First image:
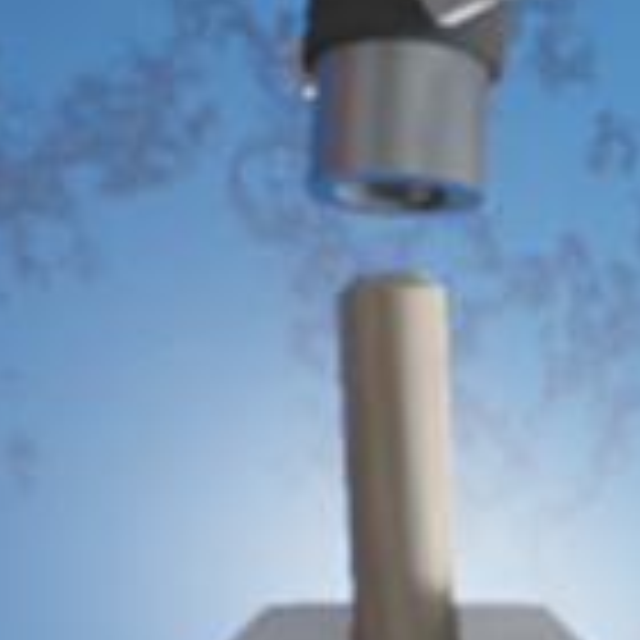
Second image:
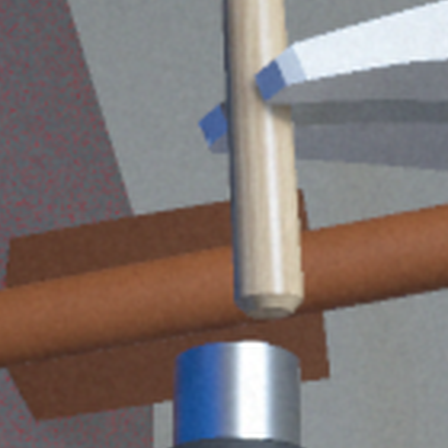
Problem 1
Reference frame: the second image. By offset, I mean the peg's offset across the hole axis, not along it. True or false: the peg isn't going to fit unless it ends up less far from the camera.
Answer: True
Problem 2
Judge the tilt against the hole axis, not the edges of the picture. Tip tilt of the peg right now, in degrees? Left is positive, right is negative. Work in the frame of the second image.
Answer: -2°
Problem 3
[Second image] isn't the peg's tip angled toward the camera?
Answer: no
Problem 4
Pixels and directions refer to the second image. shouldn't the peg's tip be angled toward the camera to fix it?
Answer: yes
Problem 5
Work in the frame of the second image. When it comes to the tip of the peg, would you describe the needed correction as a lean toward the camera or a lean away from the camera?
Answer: Toward
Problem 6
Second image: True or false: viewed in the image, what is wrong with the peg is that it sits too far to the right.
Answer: True
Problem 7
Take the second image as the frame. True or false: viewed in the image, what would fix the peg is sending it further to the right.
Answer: False
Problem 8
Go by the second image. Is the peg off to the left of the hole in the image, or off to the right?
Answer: It's off to the right.
